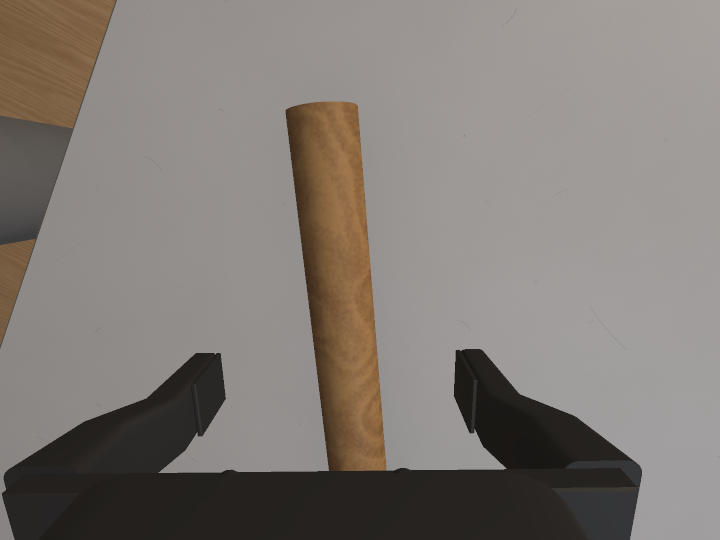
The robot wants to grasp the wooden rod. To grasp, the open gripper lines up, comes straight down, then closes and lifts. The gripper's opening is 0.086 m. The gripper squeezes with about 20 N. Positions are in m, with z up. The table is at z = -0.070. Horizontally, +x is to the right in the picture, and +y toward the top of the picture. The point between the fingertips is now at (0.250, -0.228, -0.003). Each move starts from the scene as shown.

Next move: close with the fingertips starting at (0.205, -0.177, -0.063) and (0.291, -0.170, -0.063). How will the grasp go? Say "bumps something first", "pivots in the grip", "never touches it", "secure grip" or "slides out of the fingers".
secure grip

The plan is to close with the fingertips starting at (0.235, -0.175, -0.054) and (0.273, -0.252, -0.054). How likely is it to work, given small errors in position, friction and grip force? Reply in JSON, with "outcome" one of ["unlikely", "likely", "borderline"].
{"outcome": "unlikely"}

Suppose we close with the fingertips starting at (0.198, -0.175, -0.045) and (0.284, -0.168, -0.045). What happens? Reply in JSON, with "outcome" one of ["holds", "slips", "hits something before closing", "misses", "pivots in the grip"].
{"outcome": "slips"}

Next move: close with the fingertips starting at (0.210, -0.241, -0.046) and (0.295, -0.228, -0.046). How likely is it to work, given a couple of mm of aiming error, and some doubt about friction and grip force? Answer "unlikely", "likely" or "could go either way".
could go either way

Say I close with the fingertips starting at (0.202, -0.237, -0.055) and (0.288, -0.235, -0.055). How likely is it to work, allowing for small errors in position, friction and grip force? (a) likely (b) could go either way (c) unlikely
a

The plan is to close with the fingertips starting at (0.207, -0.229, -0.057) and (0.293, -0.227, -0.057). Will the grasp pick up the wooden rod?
Yes

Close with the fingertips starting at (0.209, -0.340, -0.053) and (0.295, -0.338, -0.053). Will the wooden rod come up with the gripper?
Yes.

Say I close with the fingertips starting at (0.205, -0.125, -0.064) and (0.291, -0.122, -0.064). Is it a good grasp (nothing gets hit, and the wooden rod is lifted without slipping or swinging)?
Yes

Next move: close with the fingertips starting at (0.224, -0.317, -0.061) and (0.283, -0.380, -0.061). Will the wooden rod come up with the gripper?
No

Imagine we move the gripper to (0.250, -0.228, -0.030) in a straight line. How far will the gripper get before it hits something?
All the way

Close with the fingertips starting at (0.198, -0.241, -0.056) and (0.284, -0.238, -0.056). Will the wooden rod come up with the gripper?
Yes.

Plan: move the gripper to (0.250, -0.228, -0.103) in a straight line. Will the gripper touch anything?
Yes
